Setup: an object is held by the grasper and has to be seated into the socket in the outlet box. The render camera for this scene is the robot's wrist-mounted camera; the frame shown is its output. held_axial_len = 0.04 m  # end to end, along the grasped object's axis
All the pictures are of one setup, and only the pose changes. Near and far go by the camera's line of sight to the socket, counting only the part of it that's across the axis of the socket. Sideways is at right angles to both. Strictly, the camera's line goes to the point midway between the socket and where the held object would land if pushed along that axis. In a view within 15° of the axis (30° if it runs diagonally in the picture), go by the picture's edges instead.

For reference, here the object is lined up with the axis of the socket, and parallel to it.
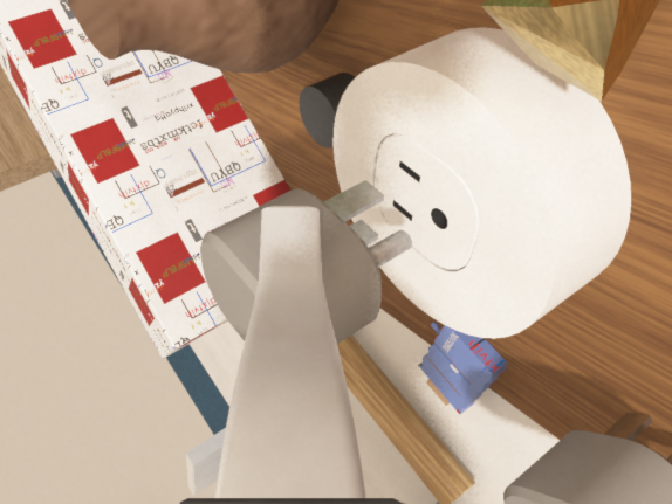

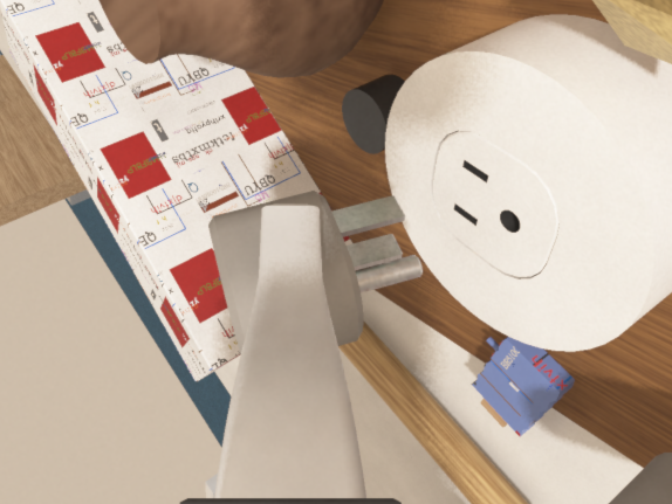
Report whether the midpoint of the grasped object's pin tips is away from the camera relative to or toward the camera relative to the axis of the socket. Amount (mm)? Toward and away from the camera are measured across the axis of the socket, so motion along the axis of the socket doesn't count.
Away, 7 mm
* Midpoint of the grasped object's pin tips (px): [408, 244]
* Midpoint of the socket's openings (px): [488, 206]
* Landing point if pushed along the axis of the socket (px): [467, 209]
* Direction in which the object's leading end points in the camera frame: [0.96, -0.25, 0.10]
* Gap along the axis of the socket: 18 mm

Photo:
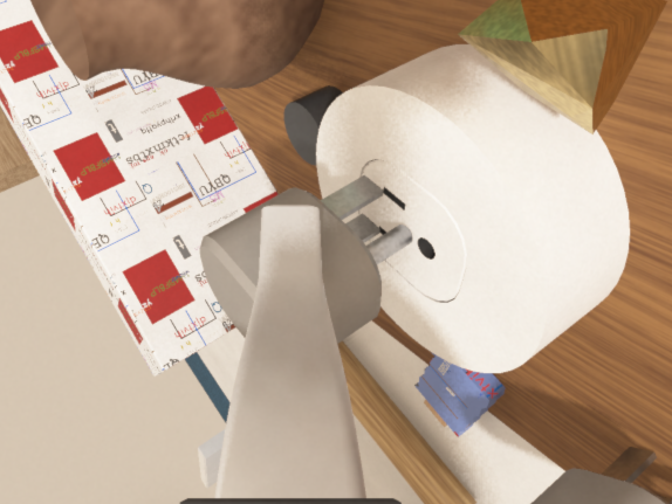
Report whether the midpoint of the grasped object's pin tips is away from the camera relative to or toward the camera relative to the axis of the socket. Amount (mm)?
Away, 3 mm
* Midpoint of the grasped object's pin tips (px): [388, 217]
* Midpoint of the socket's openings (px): [407, 232]
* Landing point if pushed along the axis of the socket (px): [389, 216]
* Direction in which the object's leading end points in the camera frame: [0.81, -0.47, 0.36]
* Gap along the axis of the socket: 0 mm

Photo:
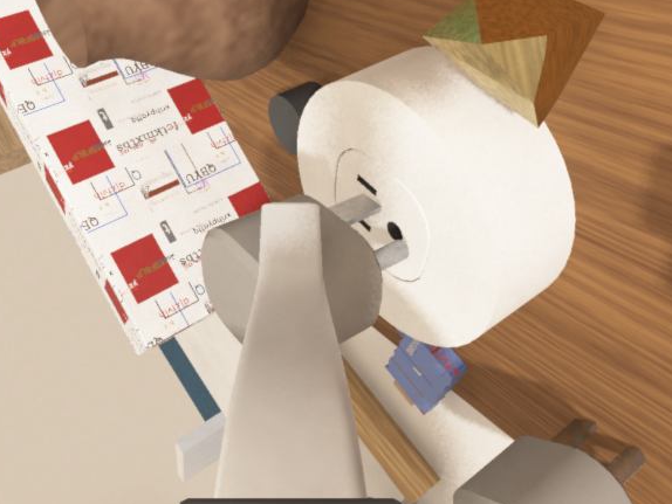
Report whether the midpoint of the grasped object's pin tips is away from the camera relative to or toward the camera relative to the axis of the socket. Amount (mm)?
Toward, 4 mm
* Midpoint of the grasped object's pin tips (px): [384, 235]
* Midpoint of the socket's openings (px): [378, 216]
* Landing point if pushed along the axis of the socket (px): [395, 228]
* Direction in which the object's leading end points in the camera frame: [0.80, -0.33, 0.50]
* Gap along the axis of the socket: 3 mm

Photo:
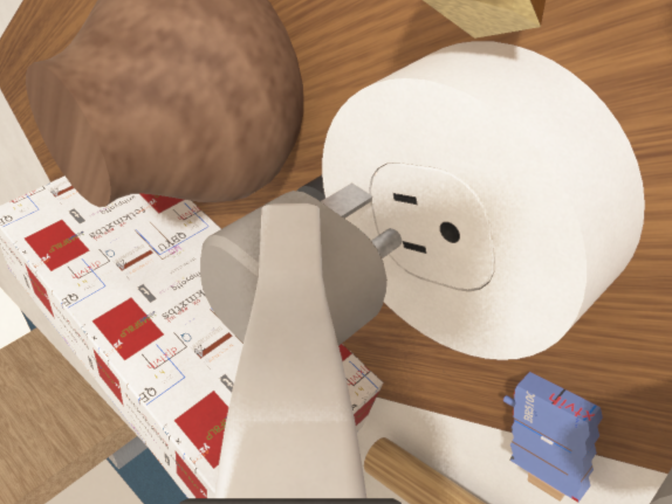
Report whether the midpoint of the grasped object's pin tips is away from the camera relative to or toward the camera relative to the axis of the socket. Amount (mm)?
Away, 9 mm
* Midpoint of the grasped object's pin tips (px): [375, 223]
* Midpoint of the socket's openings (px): [427, 227]
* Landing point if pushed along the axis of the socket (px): [386, 215]
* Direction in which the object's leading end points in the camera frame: [0.71, -0.43, 0.56]
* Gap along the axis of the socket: 4 mm

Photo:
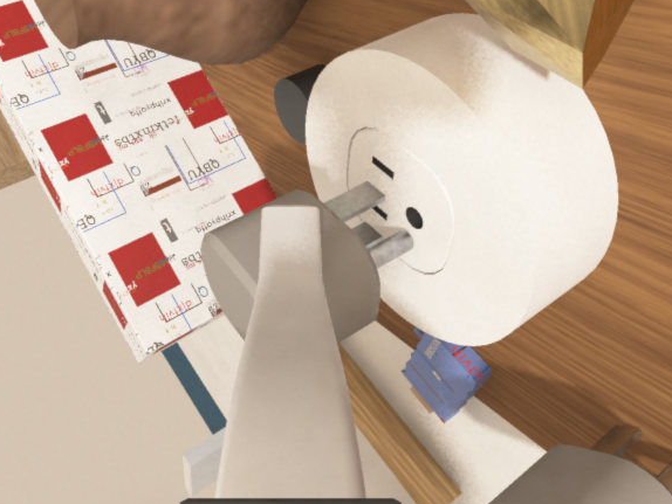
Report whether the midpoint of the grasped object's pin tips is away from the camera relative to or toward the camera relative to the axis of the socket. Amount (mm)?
Away, 5 mm
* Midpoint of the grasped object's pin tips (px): [390, 223]
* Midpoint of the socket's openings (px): [395, 202]
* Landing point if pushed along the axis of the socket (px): [392, 222]
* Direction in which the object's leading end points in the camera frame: [0.83, -0.42, 0.37]
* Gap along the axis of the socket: 1 mm

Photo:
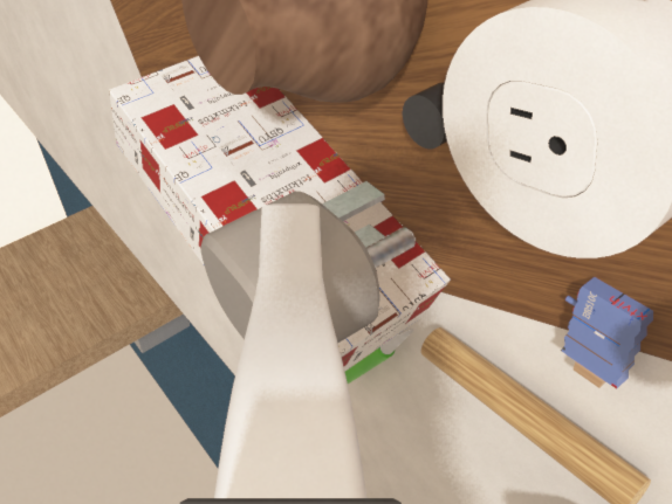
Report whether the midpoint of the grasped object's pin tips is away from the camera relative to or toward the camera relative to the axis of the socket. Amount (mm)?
Toward, 2 mm
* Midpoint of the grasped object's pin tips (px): [392, 222]
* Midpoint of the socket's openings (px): [537, 140]
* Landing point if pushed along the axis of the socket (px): [542, 133]
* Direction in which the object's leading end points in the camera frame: [0.84, -0.43, 0.34]
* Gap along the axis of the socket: 53 mm

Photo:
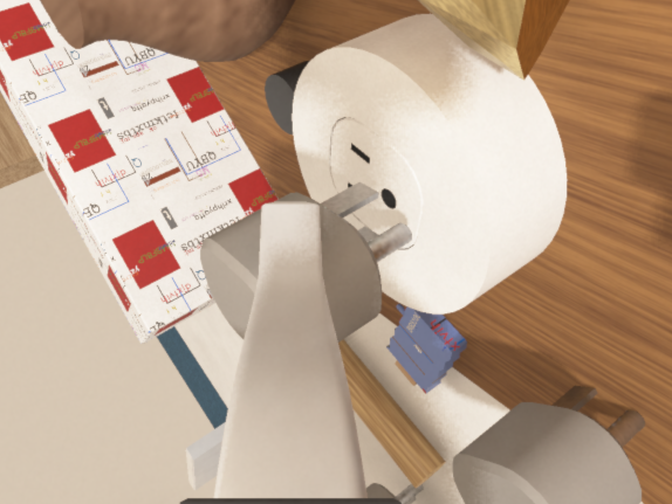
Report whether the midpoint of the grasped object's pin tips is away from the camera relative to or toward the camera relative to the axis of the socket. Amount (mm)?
Toward, 8 mm
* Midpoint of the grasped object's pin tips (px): [387, 220]
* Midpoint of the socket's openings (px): [372, 184]
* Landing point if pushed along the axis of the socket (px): [407, 209]
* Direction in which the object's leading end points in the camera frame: [0.81, -0.45, 0.39]
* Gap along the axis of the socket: 6 mm
